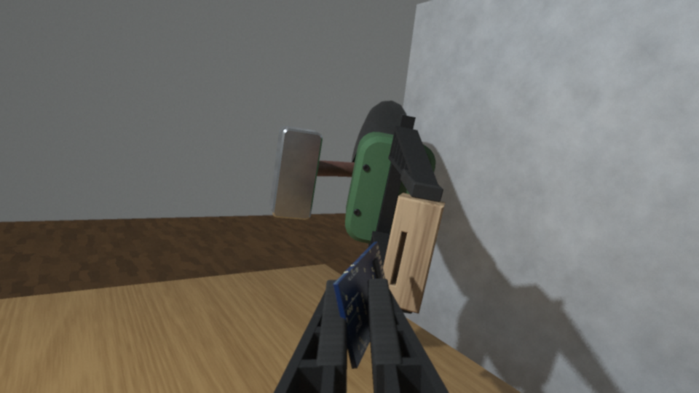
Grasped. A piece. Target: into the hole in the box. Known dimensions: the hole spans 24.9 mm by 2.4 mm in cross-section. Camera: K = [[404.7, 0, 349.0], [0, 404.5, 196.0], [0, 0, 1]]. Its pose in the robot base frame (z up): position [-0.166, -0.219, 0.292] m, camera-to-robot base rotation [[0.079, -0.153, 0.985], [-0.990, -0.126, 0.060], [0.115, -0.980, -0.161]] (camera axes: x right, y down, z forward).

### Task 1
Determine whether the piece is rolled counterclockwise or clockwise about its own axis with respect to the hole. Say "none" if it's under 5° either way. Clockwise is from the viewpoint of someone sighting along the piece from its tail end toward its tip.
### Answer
counterclockwise
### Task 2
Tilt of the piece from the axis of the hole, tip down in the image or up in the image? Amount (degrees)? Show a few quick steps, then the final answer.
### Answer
Tip at x=381, y=270
50 mm back along its center line: x=349, y=319
If it were straight, that would be at x=349, y=319
The difference has a component of 0.0 px down in the image
At about 3.41 px/mm, that's 0.0 / 3.41 = 0.0 mm
Its tail end leans asin(0.0 / 50) = 0° that way
Answer: 0°
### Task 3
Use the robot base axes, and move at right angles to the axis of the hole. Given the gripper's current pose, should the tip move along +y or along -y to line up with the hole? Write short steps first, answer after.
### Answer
Move right ≈ 4.1 mm, along [-0.18, -0.98, 0.13]
Move down in the image ≈ -0.4 mm, along [-0.05, -0.12, -0.99]
y: 4.1 × -0.98 + -0.4 × -0.12 = -4.0 mm
Answer: -y
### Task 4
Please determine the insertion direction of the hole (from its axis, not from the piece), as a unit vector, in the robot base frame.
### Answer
[0.98, -0.19, -0.03]
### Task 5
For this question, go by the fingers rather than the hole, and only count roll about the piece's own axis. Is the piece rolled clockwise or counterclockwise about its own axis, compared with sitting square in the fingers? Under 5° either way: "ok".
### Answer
counterclockwise
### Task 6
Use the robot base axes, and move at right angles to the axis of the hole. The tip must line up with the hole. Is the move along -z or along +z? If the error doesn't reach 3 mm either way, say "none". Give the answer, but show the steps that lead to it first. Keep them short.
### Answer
Move right ≈ 4.1 mm, along [-0.18, -0.98, 0.13]
Move down in the image ≈ -0.4 mm, along [-0.05, -0.12, -0.99]
z: 4.1 × 0.13 + -0.4 × -0.99 = 0.9 mm
Answer: none
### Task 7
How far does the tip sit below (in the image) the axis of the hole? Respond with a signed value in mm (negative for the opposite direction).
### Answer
+0.4
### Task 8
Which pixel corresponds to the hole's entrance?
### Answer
x=398, y=259
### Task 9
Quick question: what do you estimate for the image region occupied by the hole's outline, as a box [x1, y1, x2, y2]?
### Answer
[390, 231, 407, 286]
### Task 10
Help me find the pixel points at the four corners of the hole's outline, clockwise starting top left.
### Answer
x=401, y=231, x=407, y=232, x=395, y=286, x=390, y=284
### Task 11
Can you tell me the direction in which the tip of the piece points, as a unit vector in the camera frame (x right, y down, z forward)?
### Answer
[0.26, -0.10, 0.96]
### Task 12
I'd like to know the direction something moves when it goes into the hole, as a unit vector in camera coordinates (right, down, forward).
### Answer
[0.26, -0.10, 0.96]
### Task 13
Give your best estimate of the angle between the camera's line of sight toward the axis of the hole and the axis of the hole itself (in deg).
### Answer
17
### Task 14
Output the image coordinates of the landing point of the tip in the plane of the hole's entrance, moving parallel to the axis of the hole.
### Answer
x=389, y=259
